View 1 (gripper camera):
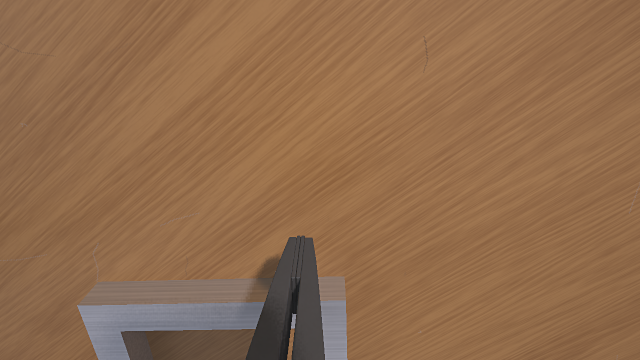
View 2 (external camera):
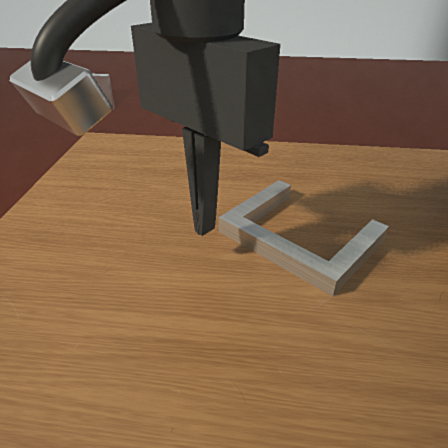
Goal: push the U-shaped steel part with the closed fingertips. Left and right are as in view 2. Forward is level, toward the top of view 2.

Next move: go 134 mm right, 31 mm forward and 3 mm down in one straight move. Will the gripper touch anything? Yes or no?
No
